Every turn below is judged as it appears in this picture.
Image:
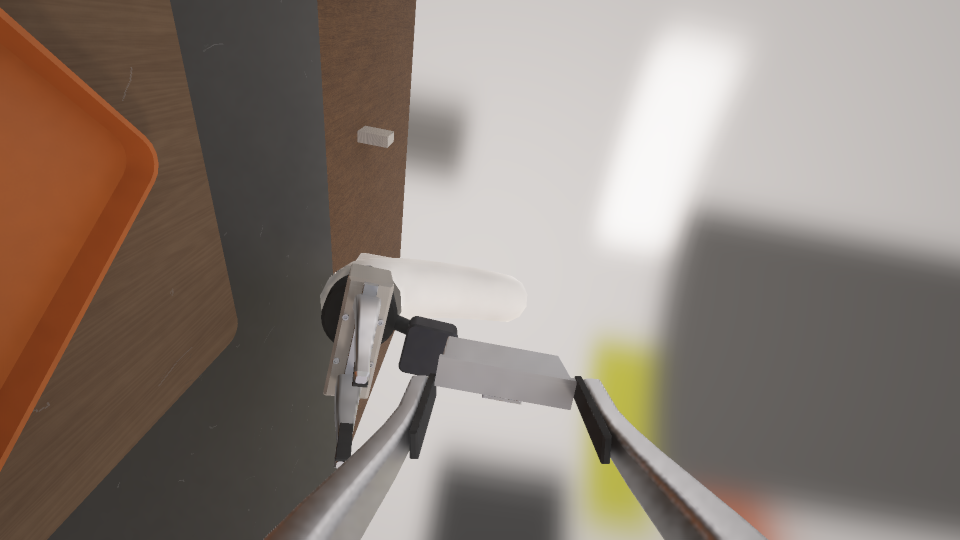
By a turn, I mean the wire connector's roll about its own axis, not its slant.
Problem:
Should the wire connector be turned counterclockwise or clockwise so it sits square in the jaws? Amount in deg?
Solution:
Counterclockwise, 10°
